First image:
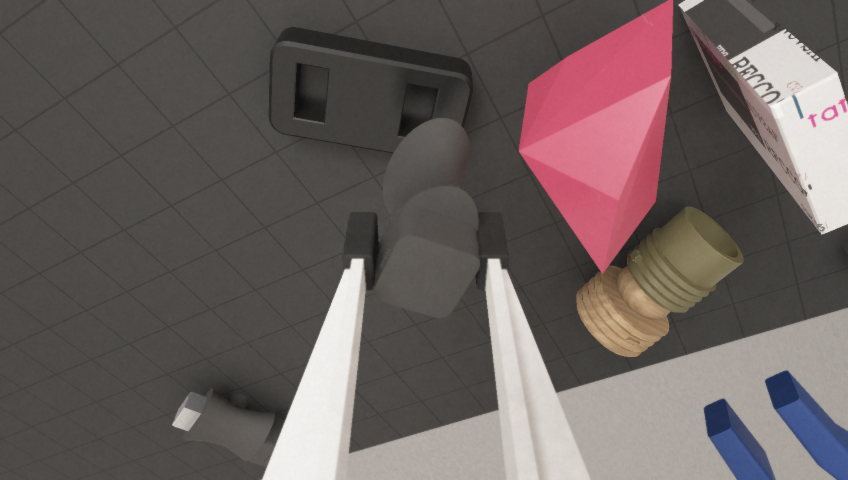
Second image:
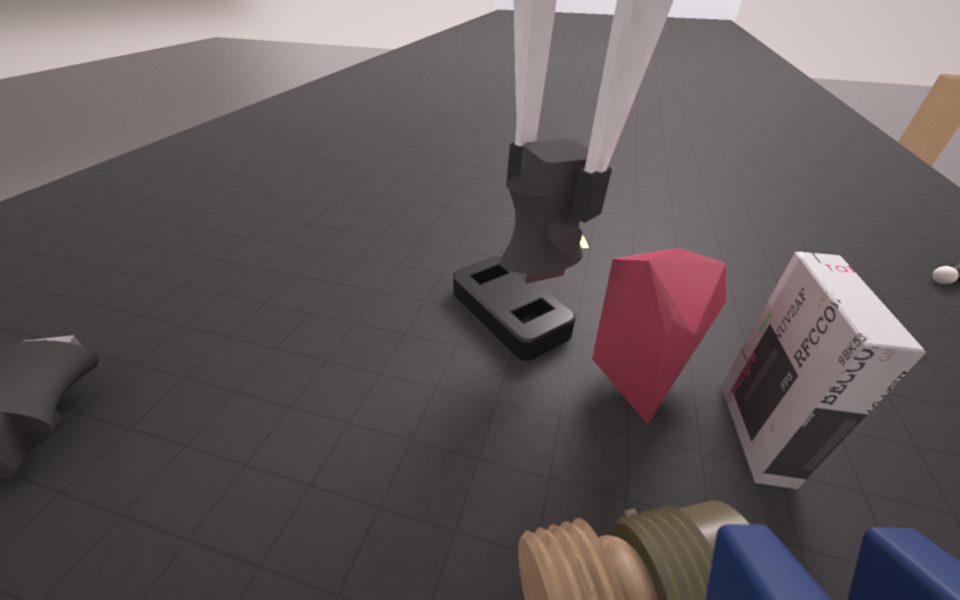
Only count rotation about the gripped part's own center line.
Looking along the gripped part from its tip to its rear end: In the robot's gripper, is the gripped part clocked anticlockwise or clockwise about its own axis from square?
anticlockwise
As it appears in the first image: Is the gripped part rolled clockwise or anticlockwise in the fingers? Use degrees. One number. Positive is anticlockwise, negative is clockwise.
-23
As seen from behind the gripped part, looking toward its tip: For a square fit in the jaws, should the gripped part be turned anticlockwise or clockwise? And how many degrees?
anticlockwise, 23 degrees
